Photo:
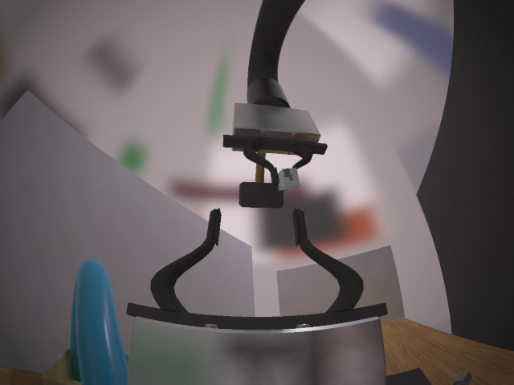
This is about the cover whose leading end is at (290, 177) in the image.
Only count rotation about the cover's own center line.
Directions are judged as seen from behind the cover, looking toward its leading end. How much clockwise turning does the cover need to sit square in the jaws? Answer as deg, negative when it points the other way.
-8.5
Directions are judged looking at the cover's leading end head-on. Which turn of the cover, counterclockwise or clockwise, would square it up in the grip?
clockwise
